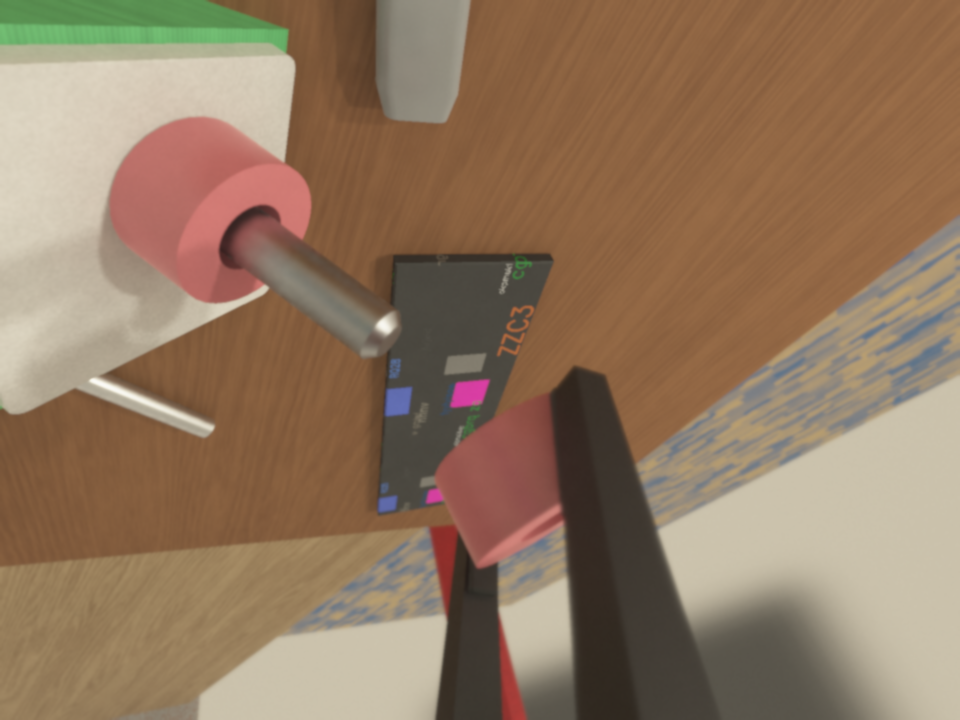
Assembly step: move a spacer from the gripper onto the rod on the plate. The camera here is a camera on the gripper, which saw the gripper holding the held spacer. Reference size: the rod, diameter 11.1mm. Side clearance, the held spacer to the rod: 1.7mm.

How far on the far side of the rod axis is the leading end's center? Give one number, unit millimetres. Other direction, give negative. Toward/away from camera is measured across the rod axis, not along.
1
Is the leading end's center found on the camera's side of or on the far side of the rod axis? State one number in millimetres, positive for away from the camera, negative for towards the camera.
1
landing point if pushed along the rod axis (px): x=386, y=346
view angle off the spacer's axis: 74°
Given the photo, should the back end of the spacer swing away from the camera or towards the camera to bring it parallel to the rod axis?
away
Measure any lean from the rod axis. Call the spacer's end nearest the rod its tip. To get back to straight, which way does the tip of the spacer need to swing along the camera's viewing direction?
Toward the camera
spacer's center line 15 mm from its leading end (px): x=555, y=514
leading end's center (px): x=510, y=439
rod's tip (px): x=389, y=341
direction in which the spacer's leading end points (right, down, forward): [-0.48, -0.76, 0.44]
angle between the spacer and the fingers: 32°
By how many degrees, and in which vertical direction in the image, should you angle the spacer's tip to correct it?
21° down
